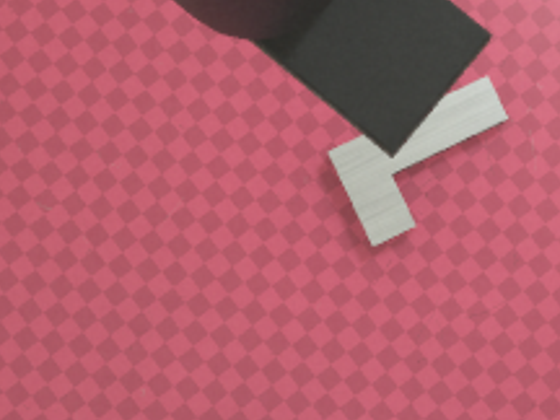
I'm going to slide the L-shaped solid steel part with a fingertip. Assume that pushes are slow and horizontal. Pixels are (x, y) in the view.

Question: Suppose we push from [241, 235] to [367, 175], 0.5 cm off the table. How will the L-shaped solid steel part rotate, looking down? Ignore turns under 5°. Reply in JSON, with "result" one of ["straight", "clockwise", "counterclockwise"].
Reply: {"result": "straight"}

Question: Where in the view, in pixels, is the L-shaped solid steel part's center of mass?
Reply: [409, 154]
